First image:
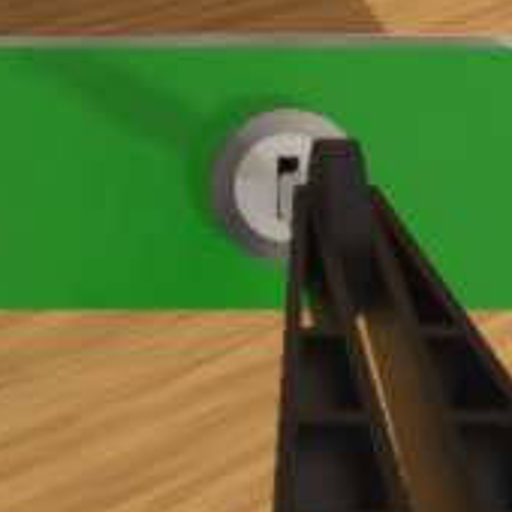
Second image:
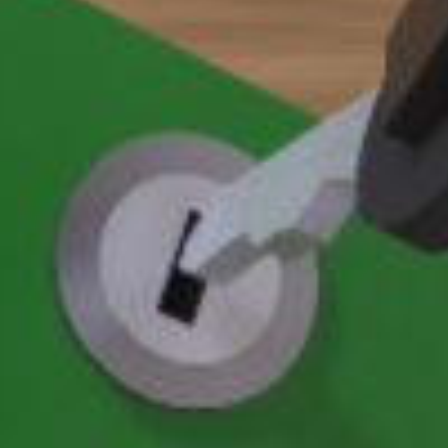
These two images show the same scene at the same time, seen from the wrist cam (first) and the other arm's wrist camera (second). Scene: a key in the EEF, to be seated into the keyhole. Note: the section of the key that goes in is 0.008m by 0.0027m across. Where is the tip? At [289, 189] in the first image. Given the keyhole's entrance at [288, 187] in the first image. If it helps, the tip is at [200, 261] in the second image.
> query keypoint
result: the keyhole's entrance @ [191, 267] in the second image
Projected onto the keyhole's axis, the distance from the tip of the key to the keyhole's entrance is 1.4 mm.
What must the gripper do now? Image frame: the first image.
It's lined up and straight, so push it straight in.
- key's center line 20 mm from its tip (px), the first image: [311, 208]
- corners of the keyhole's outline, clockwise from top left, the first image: [276, 155], [300, 155], [299, 219], [276, 219]
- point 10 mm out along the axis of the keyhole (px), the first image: [298, 196]
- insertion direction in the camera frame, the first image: [0.00, -0.05, 1.00]
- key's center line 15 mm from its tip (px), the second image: [296, 200]
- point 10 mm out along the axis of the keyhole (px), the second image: [253, 228]
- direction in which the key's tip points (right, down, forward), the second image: [-0.55, 0.37, 0.75]
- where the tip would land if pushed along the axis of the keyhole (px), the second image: [191, 266]
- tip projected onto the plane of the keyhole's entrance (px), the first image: [288, 188]
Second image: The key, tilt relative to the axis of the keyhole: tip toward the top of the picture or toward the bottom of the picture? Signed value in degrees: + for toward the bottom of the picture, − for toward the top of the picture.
0
